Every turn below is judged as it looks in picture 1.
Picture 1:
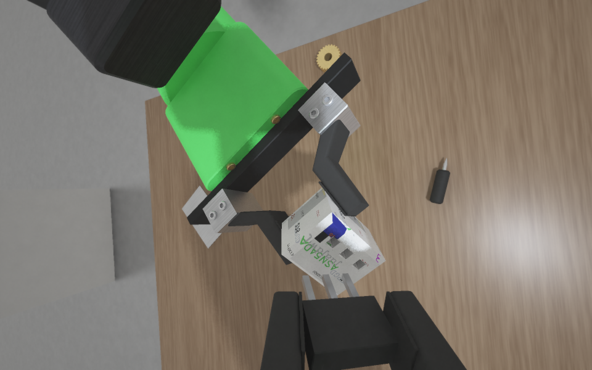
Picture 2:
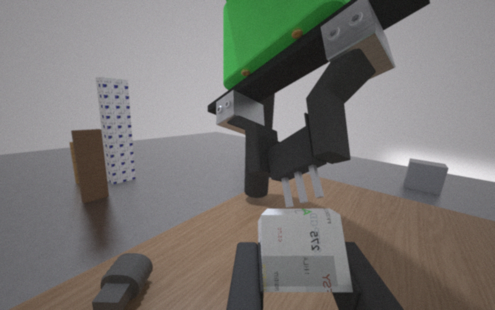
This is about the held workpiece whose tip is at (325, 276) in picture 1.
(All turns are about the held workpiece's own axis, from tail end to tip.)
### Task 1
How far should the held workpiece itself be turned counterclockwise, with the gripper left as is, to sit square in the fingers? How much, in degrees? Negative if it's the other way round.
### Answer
5
